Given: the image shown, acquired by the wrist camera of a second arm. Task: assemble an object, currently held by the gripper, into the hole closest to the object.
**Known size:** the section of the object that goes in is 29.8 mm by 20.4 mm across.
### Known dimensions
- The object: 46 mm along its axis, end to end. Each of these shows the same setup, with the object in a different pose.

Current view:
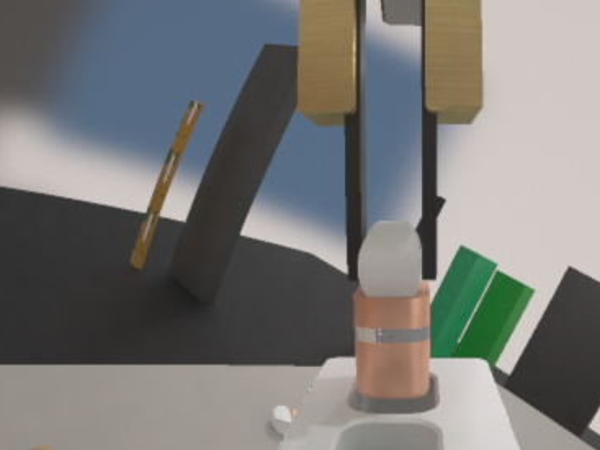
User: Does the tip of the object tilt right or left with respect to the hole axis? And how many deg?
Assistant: 0 degrees
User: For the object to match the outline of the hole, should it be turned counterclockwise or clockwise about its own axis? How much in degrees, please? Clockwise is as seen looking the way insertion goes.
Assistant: 0 degrees
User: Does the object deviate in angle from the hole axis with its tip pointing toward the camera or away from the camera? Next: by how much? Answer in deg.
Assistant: 0 degrees
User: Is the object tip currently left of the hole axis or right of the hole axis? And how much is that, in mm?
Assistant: 0 mm
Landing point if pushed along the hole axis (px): [394, 388]

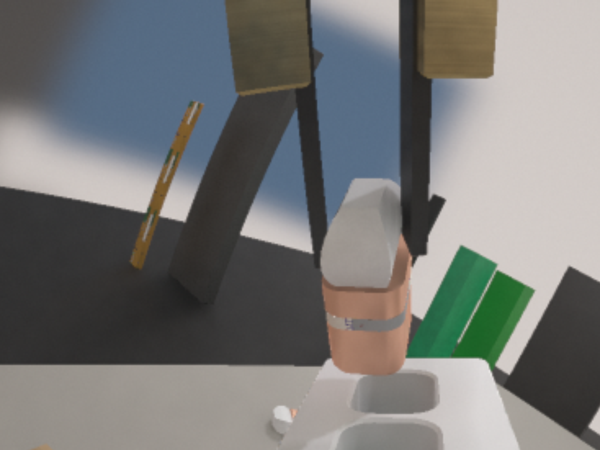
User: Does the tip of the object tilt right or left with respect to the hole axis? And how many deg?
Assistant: Right, 1 degree
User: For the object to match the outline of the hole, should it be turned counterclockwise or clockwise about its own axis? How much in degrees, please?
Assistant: Counterclockwise, 4 degrees
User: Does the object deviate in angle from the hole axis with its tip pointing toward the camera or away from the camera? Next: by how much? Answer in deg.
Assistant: Away, 25 degrees
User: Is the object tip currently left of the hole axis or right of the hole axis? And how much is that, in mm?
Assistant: Left, 6 mm
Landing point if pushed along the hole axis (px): [374, 388]

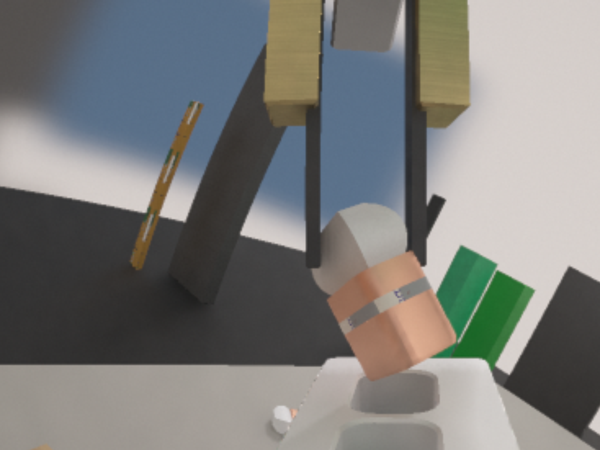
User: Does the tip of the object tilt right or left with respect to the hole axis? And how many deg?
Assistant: Right, 27 degrees
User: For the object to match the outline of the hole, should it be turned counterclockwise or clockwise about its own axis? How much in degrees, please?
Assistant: Clockwise, 37 degrees
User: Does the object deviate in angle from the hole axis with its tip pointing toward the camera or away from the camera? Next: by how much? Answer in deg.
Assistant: Toward, 14 degrees
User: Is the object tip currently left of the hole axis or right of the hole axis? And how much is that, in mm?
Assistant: Right, 5 mm
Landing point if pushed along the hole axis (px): [412, 392]

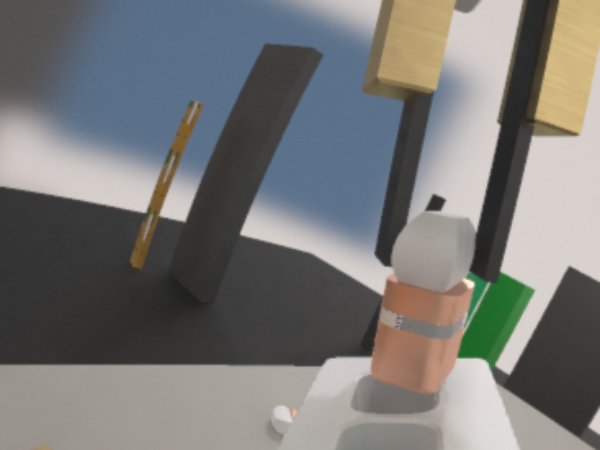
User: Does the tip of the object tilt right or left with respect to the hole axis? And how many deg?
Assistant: Left, 11 degrees
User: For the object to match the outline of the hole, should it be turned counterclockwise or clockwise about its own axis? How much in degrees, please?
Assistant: Counterclockwise, 16 degrees
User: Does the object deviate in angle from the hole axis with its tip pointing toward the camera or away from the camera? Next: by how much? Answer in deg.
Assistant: Away, 3 degrees
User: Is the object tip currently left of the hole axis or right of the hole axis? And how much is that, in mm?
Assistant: Right, 6 mm
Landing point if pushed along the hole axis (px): [413, 389]

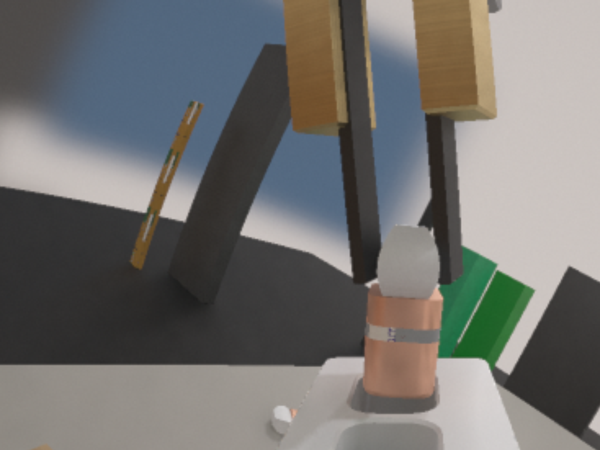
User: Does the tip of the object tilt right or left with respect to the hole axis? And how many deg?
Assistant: Left, 5 degrees
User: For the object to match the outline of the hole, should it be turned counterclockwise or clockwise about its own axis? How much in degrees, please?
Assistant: Clockwise, 3 degrees
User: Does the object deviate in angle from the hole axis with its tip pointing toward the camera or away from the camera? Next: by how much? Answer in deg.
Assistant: Toward, 2 degrees
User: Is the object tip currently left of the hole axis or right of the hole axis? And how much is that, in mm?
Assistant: Right, 1 mm
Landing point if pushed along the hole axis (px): [398, 386]

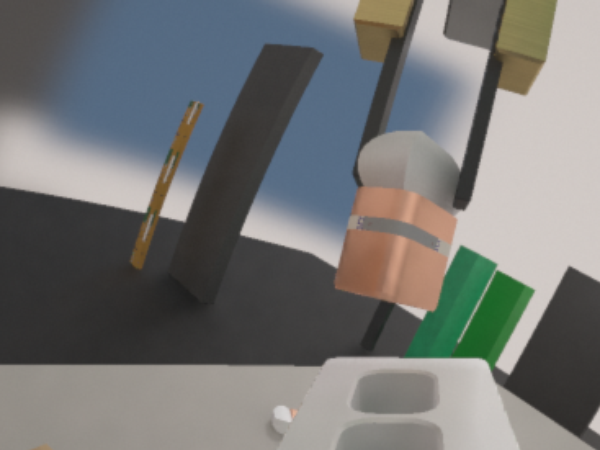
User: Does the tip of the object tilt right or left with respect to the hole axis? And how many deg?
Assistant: Left, 14 degrees
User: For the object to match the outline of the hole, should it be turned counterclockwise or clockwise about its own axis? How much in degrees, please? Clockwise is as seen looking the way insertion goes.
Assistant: Counterclockwise, 32 degrees
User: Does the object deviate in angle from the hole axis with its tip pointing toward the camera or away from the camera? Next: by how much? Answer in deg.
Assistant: Toward, 12 degrees
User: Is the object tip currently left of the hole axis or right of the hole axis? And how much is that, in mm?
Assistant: Left, 2 mm
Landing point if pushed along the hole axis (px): [387, 393]

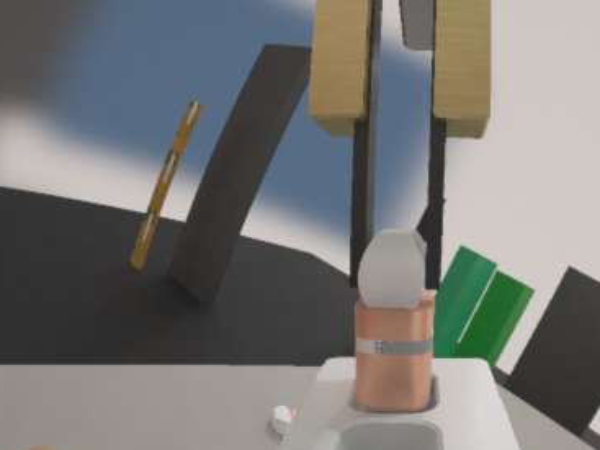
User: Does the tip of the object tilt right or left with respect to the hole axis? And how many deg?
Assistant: Left, 1 degree
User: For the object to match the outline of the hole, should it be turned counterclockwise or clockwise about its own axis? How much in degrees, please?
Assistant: Counterclockwise, 3 degrees
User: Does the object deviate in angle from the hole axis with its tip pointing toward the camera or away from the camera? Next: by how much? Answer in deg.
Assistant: 0 degrees
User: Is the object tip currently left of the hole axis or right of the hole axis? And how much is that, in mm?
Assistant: 0 mm
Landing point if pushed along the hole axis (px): [395, 392]

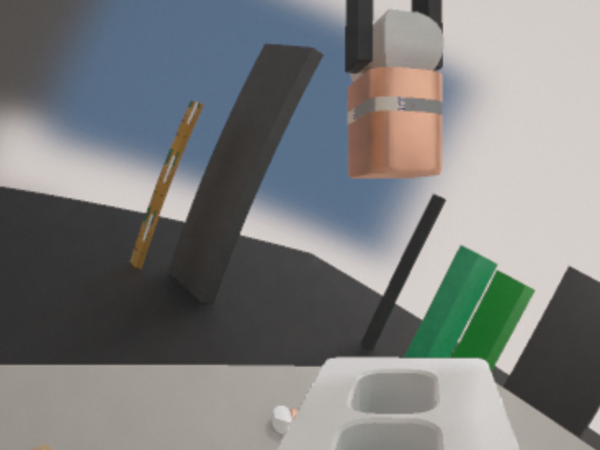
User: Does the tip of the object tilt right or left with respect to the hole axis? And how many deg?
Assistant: 0 degrees
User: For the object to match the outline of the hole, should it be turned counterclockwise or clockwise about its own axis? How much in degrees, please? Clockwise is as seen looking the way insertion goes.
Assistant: Clockwise, 23 degrees
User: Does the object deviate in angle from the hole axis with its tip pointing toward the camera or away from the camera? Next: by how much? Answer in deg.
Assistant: 0 degrees
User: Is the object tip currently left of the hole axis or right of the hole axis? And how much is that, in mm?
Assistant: 0 mm
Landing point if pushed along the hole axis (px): [395, 385]
